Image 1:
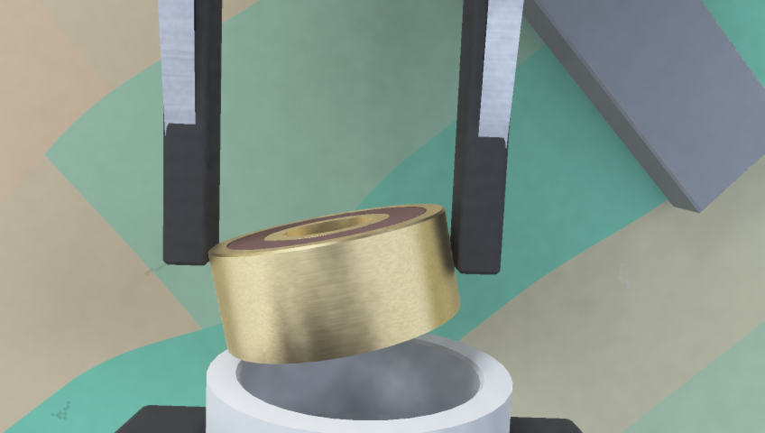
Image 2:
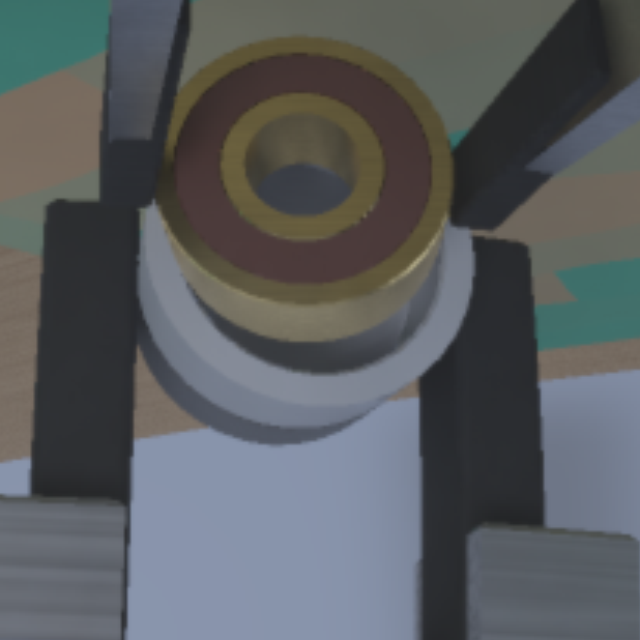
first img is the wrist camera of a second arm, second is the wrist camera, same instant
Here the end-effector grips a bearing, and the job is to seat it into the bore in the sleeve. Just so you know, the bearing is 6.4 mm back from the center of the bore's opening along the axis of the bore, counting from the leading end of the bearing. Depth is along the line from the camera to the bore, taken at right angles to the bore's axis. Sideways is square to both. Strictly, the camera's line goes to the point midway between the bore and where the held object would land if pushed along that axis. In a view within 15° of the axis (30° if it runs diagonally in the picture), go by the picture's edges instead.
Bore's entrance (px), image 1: (360, 368)
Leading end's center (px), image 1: (344, 320)
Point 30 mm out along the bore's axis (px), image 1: (369, 156)
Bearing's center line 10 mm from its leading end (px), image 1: (332, 252)
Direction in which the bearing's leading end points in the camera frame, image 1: [0.17, 0.98, 0.11]
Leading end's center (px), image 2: (304, 210)
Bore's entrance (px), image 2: (313, 242)
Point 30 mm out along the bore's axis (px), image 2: (375, 146)
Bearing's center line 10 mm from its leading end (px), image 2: (303, 177)
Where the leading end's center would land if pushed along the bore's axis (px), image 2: (293, 228)
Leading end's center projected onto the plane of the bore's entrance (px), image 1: (343, 363)
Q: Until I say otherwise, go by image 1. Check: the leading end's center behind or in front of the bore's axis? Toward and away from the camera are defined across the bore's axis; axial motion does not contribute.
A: Behind
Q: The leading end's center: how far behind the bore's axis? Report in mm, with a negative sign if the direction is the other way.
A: 2
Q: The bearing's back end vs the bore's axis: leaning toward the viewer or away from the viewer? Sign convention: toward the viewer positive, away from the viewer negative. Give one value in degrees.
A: -1
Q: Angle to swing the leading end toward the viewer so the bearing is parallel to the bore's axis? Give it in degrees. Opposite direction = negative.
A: -1
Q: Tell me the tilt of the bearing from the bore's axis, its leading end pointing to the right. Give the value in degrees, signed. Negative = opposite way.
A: 12
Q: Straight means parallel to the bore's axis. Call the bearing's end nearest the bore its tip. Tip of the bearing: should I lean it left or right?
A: Left.
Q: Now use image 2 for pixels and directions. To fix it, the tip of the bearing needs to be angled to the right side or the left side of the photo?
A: It needs to be angled to the left side.
